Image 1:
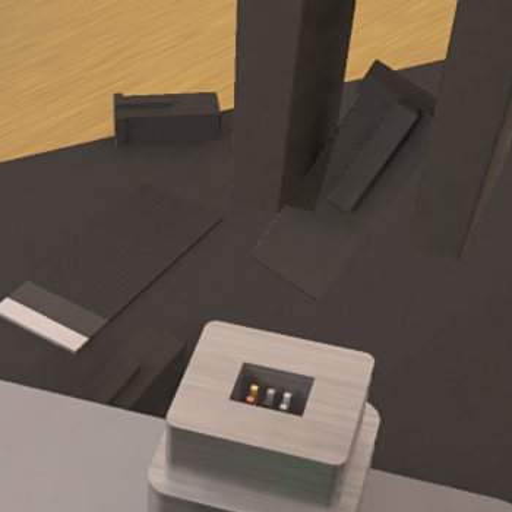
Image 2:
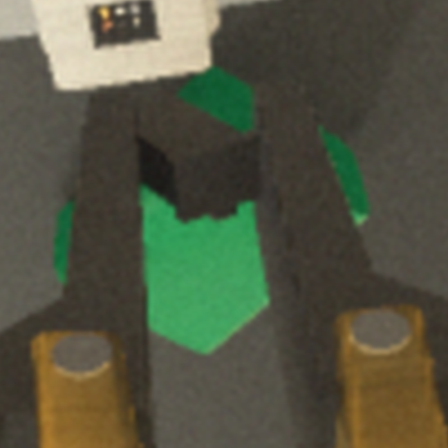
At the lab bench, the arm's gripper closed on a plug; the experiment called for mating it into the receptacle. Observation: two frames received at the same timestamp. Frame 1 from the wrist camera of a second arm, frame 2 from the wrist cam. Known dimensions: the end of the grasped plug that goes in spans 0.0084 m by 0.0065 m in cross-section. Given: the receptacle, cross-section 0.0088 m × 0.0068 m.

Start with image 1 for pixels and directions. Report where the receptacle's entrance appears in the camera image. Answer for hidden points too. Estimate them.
[272, 388]

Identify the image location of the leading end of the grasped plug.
[288, 269]

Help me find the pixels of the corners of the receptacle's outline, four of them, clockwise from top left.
[243, 361], [315, 377], [302, 417], [228, 399]

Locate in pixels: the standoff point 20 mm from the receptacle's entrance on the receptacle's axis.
[287, 256]

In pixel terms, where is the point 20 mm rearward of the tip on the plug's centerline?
[400, 113]

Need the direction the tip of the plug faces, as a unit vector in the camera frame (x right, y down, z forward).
[-0.45, 0.71, 0.54]

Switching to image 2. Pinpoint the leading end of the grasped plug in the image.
[135, 124]

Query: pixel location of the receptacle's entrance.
[123, 23]

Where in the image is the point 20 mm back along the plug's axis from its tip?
[212, 173]

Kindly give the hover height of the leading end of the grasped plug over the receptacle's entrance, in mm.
20 mm

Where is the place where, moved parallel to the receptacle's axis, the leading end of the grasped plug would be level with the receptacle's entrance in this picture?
[129, 32]

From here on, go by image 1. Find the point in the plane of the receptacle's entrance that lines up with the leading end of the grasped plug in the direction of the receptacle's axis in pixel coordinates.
[273, 398]

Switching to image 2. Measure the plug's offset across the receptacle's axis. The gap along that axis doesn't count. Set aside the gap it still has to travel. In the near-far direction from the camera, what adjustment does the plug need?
Move it nearer the camera.

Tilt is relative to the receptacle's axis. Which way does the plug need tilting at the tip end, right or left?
Right

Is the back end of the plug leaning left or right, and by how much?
Right, 22°

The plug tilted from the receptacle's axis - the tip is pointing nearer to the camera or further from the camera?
Further

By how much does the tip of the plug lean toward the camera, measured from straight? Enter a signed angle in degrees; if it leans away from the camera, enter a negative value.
-21°

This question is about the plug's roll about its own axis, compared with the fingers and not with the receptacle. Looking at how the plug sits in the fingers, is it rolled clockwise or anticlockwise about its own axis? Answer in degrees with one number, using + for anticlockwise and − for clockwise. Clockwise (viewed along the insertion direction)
7

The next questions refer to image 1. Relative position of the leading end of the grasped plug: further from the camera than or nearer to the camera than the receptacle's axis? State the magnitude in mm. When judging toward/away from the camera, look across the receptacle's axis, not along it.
Nearer, 2 mm

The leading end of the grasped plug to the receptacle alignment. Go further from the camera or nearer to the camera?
Further
